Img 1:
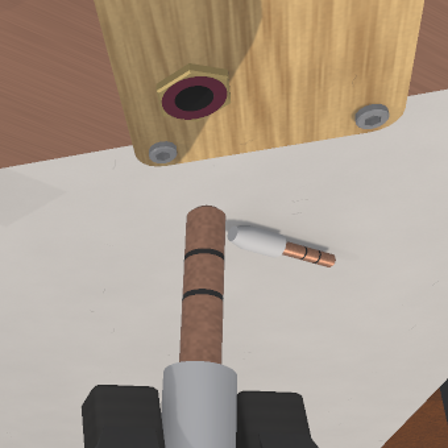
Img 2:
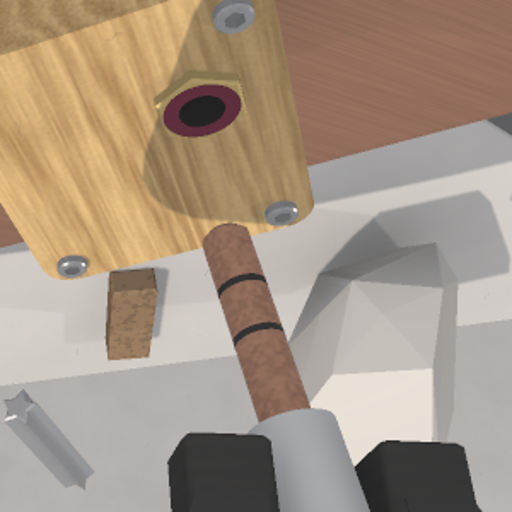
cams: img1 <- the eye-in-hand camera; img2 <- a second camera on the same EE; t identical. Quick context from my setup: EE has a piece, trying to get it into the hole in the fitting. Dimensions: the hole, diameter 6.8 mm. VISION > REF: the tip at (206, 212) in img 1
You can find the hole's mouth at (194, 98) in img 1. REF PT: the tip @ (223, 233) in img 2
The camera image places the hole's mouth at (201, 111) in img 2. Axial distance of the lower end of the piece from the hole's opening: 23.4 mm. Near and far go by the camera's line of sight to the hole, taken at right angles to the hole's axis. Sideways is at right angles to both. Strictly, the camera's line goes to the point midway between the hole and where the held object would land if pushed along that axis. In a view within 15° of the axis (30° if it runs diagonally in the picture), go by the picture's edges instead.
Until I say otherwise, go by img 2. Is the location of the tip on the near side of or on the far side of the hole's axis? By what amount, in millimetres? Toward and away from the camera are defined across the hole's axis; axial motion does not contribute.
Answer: 2 mm to the near side
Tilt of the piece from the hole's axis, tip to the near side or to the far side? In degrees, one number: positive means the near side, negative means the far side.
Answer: -0.6
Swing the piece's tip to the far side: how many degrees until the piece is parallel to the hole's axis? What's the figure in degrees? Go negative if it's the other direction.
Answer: -0.6
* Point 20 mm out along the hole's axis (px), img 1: (201, 188)
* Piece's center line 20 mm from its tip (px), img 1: (202, 317)
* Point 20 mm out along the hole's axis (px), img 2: (224, 221)
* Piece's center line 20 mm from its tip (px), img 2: (265, 359)
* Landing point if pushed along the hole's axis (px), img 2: (196, 101)
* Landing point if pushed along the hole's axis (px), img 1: (196, 106)
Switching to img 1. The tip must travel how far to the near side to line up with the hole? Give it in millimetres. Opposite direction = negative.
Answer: +2
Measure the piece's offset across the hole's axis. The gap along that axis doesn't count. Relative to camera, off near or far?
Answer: Far
